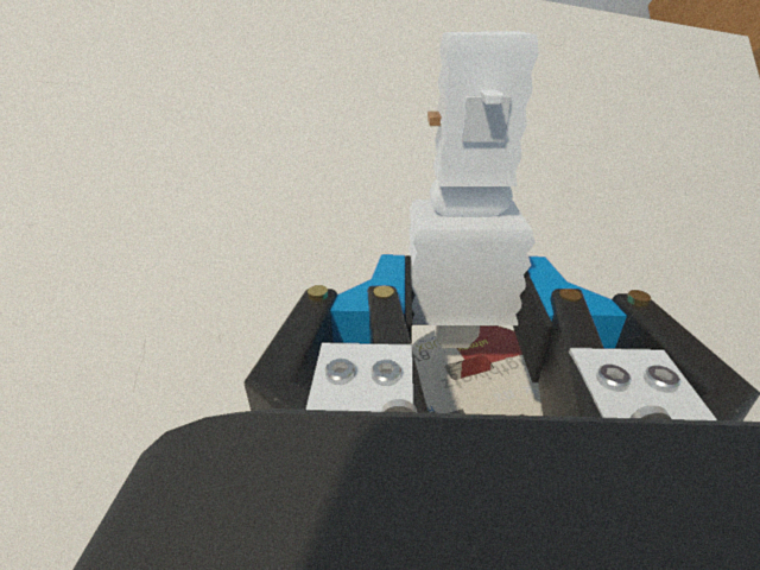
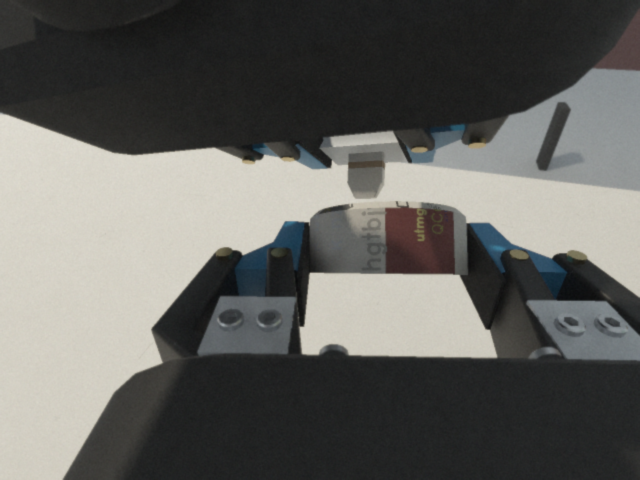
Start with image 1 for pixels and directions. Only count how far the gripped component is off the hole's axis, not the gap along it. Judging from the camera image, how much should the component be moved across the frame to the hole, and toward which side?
4.9 mm toward the right
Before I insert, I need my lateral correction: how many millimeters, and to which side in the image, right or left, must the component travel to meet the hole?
4.9 mm, right
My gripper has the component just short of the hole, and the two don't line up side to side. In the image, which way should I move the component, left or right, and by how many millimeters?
Right, 4.9 mm
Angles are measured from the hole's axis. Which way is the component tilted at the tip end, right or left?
Left
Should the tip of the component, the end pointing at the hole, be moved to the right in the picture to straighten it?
Yes
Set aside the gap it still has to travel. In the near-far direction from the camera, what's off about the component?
It's too far from the camera.
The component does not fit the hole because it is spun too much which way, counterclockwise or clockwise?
clockwise
